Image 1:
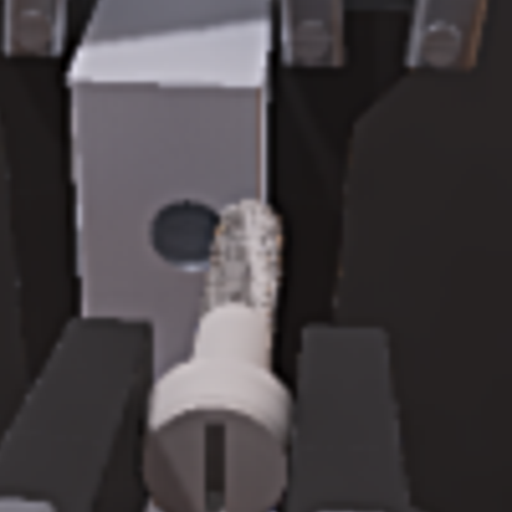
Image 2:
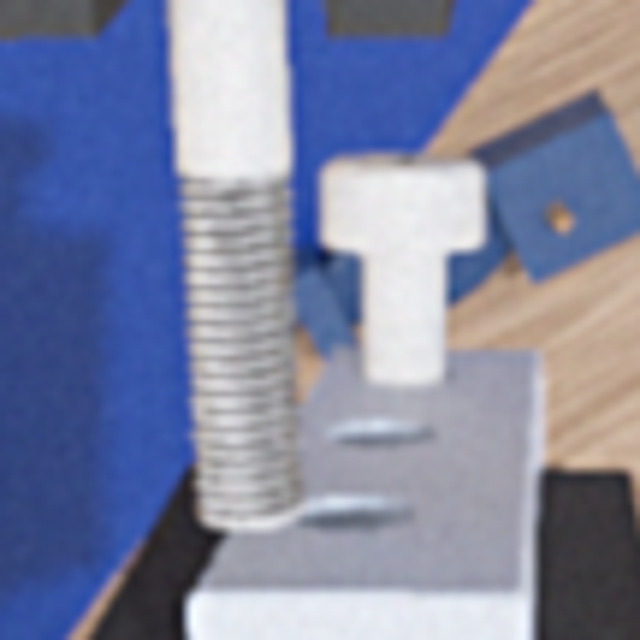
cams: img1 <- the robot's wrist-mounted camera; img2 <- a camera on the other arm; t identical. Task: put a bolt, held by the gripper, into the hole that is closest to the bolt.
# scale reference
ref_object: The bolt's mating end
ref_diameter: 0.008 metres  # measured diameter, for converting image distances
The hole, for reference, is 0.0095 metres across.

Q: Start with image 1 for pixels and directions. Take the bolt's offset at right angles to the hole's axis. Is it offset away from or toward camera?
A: Toward
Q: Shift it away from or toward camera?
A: Away
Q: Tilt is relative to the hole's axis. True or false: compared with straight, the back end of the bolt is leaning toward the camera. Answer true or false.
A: true
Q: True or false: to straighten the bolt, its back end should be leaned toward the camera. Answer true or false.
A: false
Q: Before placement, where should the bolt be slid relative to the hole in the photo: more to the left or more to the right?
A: It should be slid more to the left.
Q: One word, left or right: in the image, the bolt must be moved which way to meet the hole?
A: left
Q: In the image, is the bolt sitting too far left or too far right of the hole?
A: Right
